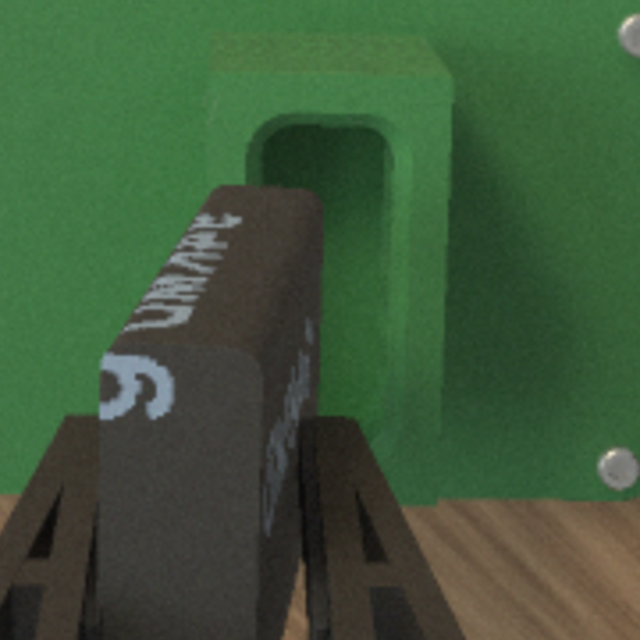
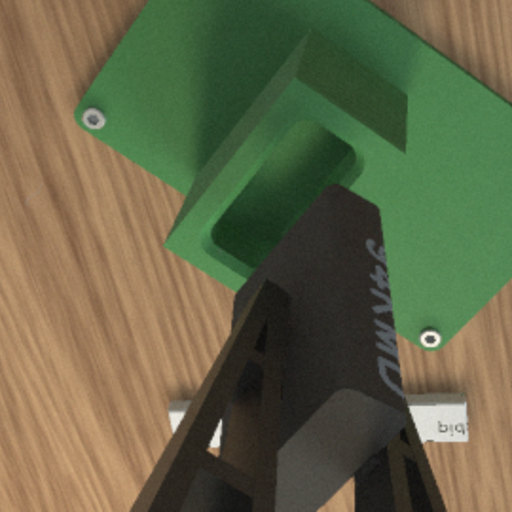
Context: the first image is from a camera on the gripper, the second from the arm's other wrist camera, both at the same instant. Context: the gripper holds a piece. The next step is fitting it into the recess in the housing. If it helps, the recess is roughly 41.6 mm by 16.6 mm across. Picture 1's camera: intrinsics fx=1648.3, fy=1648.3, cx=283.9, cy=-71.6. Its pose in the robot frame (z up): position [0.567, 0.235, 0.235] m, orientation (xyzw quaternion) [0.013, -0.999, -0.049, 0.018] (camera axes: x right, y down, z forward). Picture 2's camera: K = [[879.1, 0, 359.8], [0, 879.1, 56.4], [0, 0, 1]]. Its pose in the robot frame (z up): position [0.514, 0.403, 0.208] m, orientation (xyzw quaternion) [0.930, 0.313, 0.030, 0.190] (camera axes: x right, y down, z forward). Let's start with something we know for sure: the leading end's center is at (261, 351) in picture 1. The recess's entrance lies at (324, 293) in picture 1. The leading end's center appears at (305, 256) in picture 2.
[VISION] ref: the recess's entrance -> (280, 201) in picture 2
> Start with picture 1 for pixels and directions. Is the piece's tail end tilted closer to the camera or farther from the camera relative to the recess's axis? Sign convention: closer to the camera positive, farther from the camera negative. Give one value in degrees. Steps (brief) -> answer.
Leading end at (261, 351)
50 mm back along its center line: (183, 554)
If it were straight, that would be at (273, 559)
The difference has a component of 13.5 px closer to the camera
At about 11.28 px/mm, that's 13.5 / 11.28 = 1.2 mm
Its tail end leans asin(1.2 / 50) = 1° that way, so its leading end points farther from the camera
Answer: 1

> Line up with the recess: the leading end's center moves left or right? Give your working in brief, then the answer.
Leading end at (261, 351), recess at (324, 293)
Gap along the axis ≈ 16.0 mm
Pushed straight in, it lands at (258, 305)
Its miss has a component of 67.4 px left
Scale that way ≈ 8.03 px/mm
Offset = 67.4 / 8.03 = 8.4 mm
Answer: right

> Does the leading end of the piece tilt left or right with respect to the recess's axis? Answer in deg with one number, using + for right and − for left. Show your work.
Leading end at (261, 351)
50 mm back along its center line: (183, 554)
If it were straight, that would be at (273, 559)
The difference has a component of 89.1 px left
At about 11.81 px/mm, that's 89.1 / 11.81 = 7.5 mm
Its tail end leans asin(7.5 / 50) = 9° that way, so its leading end points right
Answer: 9

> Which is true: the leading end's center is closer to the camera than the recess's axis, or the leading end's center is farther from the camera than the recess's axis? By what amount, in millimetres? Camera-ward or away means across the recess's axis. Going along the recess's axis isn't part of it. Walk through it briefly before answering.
Picture 1: leading end at (261, 351), recess at (324, 293)
Picture 2: leading end at (305, 256), recess at (280, 201)
Let g be the gap along the axis, d the offset away from picture 1's camera, and s the offset to the right in picture 1
s ≈ -8.4 mm
In picture 1 it looks 5.0 mm out along the axis: 0.32 g + 0.95 d + 0.06 s = 5.0
In picture 2 it looks 9.7 mm out along the axis: 0.54 g - 0.82 d - 0.18 s = 9.7
Solving: g = 15.9 mm, d = 0.5 mm
Answer: 0.5 mm farther

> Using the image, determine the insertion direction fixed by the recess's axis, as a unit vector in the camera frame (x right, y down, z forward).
[-0.03, -0.10, 0.99]

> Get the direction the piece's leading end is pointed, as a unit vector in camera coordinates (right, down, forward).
[0.12, -0.09, 0.99]

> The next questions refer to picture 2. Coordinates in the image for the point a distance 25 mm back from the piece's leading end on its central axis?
(305, 343)

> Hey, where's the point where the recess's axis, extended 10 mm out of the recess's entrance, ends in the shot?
(273, 225)

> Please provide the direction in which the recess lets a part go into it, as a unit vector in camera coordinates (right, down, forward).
[0.06, -0.37, 0.93]

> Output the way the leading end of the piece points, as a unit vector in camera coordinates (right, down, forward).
[-0.06, -0.46, 0.89]

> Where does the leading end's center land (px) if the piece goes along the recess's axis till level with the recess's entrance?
(313, 216)
